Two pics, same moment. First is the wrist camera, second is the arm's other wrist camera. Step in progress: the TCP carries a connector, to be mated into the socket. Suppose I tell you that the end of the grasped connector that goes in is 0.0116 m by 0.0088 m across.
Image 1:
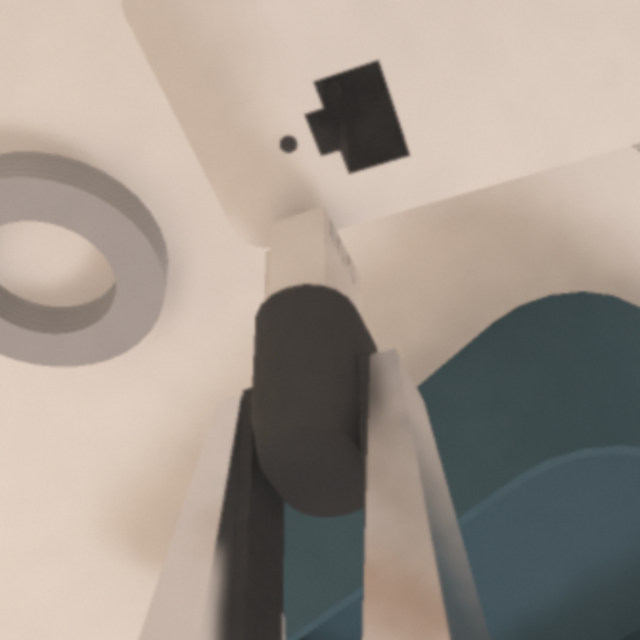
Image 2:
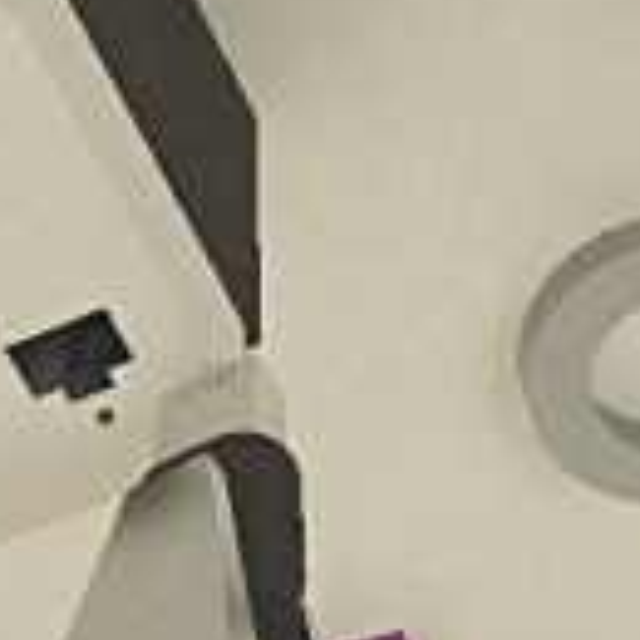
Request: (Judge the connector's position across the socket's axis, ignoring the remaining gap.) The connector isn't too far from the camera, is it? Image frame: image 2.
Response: Yes, it is.
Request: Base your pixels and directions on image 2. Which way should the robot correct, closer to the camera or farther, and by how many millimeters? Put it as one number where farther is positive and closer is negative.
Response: -1.4 mm
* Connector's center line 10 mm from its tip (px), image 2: [219, 454]
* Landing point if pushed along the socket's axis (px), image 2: [222, 381]
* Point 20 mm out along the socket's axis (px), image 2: [43, 475]
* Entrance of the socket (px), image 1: [363, 119]
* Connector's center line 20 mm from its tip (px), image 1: [318, 370]
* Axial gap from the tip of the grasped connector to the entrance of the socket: 2.3 mm
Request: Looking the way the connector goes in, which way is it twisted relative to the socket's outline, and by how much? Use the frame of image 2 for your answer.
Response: Counterclockwise, 4°
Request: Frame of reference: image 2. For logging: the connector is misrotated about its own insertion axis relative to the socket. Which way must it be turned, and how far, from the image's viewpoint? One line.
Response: clockwise 4 degrees
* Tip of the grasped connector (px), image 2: [221, 394]
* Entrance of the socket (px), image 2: [69, 353]
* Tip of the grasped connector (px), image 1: [316, 250]
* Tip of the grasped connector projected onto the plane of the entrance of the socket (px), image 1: [316, 237]
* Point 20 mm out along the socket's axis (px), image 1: [370, 235]
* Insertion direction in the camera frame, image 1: [0.01, -0.76, 0.65]
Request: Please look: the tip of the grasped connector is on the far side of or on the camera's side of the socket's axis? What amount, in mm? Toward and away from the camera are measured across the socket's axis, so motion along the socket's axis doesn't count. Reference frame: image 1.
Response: 15.7 mm to the far side
